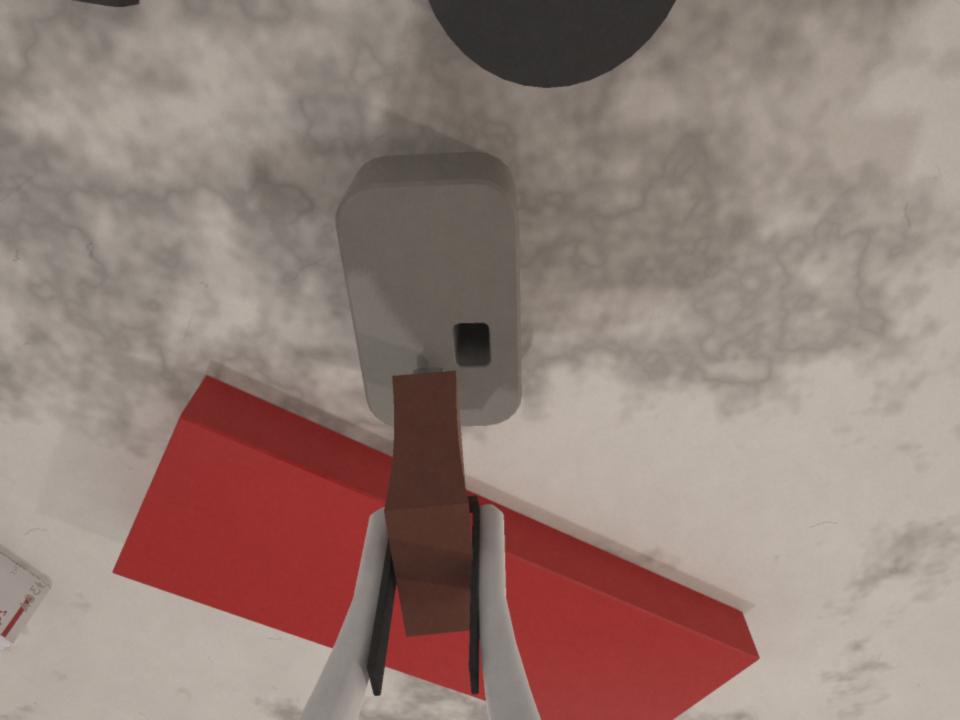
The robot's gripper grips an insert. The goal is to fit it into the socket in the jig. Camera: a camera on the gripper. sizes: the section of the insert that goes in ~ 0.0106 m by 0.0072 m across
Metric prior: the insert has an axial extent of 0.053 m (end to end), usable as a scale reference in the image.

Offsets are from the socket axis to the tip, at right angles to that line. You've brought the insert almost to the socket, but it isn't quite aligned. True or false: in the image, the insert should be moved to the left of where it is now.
False
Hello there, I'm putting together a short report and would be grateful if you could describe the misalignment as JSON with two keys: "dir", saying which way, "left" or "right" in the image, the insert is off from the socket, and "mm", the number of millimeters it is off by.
{"dir": "left", "mm": 8.6}
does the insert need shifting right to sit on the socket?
yes
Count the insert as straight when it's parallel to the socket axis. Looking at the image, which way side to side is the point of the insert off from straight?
Left
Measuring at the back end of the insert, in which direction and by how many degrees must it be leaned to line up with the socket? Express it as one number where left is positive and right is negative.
+5.2°
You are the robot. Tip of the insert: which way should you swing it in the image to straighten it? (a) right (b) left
a
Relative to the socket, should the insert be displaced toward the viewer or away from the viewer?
Toward the viewer
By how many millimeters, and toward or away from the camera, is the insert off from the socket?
9.5 mm away from the camera.
